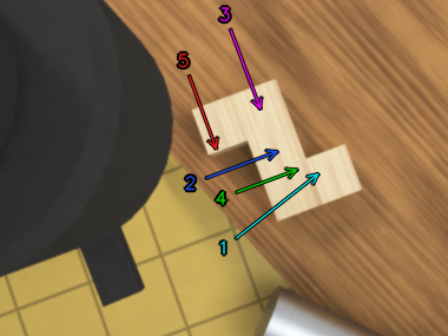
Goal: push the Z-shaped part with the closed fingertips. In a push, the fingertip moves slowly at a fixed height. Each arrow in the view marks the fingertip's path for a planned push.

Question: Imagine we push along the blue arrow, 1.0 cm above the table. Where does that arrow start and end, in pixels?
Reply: From [206, 178] to [276, 151]

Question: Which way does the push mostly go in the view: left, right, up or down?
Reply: right

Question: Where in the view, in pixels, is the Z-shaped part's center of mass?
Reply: [276, 150]

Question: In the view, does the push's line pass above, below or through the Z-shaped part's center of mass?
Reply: Through it

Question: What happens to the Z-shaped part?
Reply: It slides along with almost no turn.
